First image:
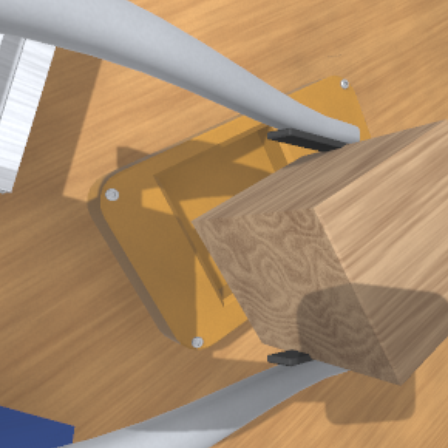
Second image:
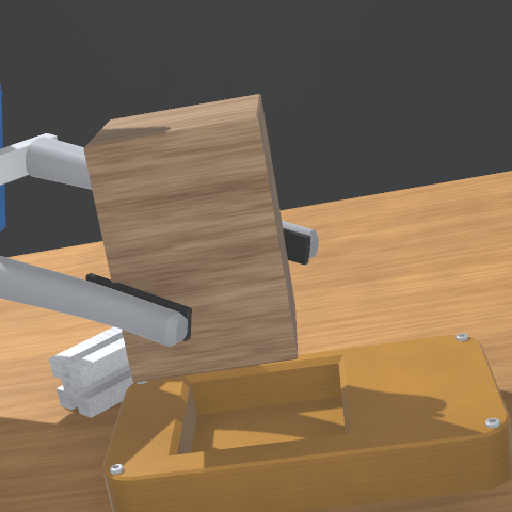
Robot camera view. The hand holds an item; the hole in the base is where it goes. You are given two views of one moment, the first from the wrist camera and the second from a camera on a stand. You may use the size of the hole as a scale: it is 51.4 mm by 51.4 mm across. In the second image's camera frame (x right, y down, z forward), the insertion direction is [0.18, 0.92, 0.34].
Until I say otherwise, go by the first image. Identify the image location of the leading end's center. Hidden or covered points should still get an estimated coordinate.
[282, 247]
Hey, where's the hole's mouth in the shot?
[250, 209]
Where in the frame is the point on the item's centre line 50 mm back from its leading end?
[374, 247]
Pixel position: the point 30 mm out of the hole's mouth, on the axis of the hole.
[292, 209]
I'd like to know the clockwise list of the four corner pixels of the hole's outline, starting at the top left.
[160, 178], [273, 123], [321, 235], [225, 300]
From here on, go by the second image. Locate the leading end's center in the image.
[219, 342]
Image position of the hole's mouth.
[261, 402]
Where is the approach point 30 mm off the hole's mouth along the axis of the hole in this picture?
[245, 316]
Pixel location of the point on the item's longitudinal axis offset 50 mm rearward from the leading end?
[189, 183]
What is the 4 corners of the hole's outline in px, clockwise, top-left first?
[189, 377], [337, 357], [344, 430], [175, 451]
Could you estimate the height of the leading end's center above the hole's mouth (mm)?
27 mm
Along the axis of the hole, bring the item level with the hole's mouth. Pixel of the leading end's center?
[234, 420]
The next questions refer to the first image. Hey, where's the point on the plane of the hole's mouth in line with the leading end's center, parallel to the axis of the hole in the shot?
[244, 243]
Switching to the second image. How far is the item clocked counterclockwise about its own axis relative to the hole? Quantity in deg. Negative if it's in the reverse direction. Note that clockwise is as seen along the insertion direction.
1
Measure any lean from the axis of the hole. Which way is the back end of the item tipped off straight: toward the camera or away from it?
The back end is tipped away from the camera.
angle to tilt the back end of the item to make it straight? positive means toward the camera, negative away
+4°
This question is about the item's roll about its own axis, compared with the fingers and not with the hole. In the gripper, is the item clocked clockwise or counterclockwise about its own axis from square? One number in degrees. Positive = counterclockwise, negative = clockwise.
31
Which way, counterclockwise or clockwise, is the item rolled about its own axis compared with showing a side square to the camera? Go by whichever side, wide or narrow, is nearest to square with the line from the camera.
clockwise
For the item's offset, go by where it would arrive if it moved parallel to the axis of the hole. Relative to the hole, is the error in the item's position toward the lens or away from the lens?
Toward the lens
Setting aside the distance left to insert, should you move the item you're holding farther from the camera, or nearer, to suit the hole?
Farther
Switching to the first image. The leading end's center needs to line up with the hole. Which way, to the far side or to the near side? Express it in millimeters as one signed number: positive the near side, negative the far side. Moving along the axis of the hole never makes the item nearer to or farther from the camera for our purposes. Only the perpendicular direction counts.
-2
